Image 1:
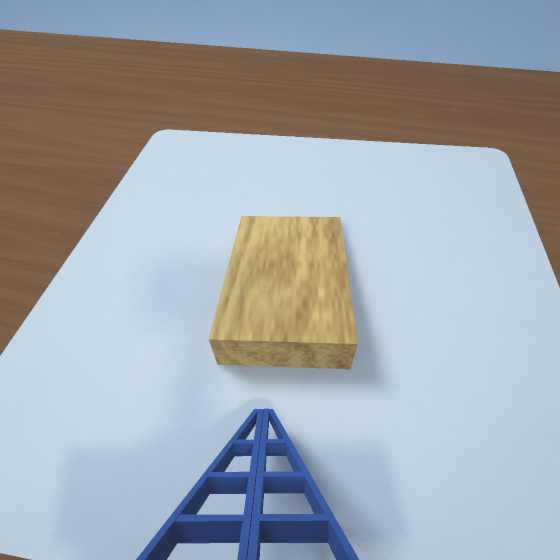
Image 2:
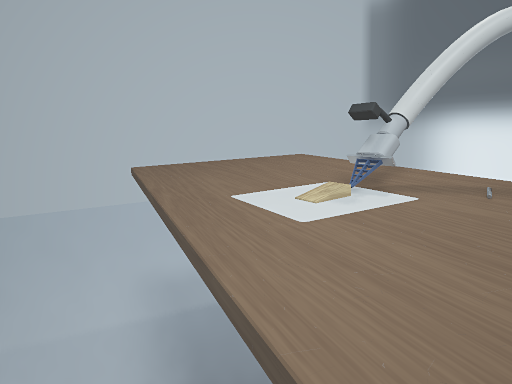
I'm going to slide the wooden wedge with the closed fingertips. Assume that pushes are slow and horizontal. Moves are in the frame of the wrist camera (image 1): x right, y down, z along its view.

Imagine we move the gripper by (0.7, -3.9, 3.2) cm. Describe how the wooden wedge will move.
It slides along with almost no turn.

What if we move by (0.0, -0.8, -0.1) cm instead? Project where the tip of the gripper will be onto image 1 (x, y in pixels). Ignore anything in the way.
(263, 392)
